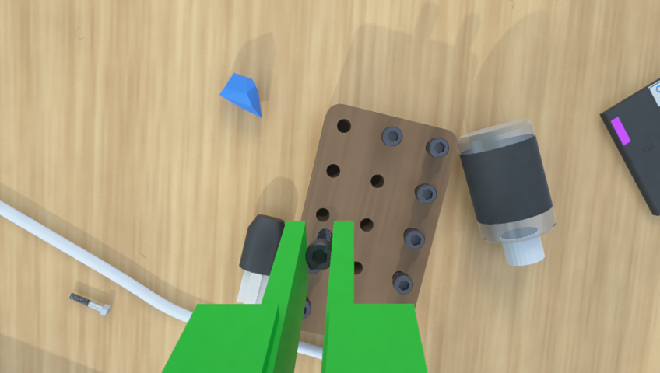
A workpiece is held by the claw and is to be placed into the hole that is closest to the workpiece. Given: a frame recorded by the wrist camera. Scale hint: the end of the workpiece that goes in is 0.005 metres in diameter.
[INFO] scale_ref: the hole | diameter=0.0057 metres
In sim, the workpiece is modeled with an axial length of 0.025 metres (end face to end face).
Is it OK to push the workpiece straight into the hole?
Not yet. Swing the workpiece's rear end 5° to the right and 2° toward the top of the picture, pivoting on its tip. Then slide it straight in.
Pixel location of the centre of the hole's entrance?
(322, 214)
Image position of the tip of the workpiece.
(325, 235)
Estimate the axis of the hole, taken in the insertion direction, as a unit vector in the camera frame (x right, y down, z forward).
[-0.04, -0.10, 0.99]
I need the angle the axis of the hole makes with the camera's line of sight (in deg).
9
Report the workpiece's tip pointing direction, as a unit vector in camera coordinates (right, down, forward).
[0.04, -0.14, 0.99]
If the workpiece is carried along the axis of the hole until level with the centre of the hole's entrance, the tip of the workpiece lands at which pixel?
(322, 214)
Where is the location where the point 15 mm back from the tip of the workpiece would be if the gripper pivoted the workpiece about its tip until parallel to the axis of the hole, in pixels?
(326, 245)
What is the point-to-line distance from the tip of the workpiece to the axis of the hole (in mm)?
0.0
